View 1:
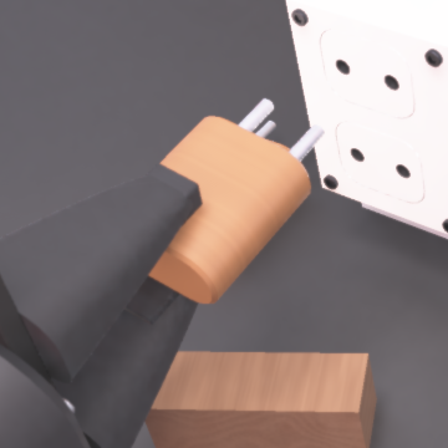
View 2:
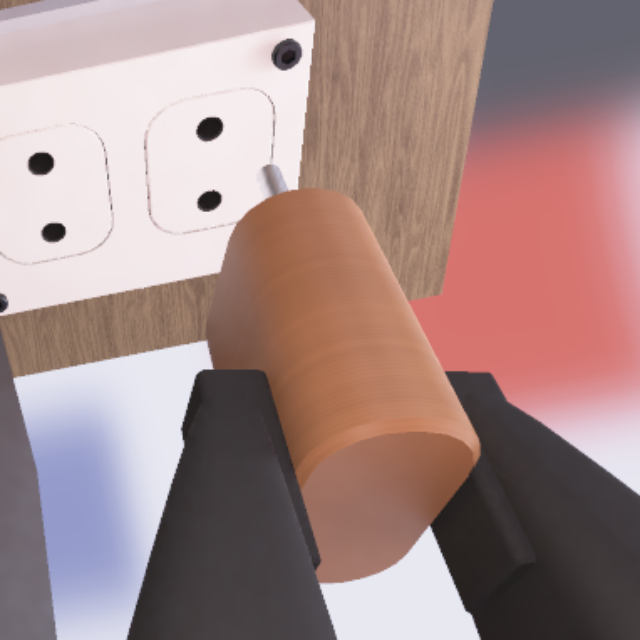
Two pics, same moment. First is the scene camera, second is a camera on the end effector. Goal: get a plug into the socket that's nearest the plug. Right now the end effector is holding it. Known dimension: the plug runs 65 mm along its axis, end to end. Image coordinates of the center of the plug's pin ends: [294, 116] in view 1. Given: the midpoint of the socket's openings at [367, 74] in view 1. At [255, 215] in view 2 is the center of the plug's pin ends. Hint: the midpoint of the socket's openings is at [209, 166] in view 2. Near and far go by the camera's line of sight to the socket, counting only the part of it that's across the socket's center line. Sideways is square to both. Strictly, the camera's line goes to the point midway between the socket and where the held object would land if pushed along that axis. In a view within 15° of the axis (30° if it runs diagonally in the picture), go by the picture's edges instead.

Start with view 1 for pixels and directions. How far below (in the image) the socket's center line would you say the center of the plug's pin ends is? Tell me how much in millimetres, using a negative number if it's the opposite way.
-6

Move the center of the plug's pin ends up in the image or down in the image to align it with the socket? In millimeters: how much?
Down, 6 mm

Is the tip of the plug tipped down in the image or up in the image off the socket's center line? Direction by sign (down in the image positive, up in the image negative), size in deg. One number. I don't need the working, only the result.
-4

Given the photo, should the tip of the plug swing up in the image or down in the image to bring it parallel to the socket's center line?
Down

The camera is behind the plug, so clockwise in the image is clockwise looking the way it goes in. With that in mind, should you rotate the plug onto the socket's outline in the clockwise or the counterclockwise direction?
Rotate it in the counterclockwise direction.

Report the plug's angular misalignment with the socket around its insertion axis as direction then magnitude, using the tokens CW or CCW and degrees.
CW 11

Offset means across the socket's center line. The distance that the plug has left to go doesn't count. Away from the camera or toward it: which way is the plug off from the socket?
away

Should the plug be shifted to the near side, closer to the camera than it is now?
Yes

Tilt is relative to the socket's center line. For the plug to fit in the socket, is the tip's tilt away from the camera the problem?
No
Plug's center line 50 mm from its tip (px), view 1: [191, 226]
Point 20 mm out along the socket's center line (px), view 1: [330, 109]
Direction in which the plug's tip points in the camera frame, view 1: [0.50, -0.68, 0.53]
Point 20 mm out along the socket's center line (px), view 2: [236, 219]
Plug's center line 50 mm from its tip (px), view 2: [329, 425]
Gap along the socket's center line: 29 mm
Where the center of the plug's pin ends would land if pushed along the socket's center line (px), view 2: [213, 137]
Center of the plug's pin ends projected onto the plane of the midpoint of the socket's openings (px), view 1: [348, 66]
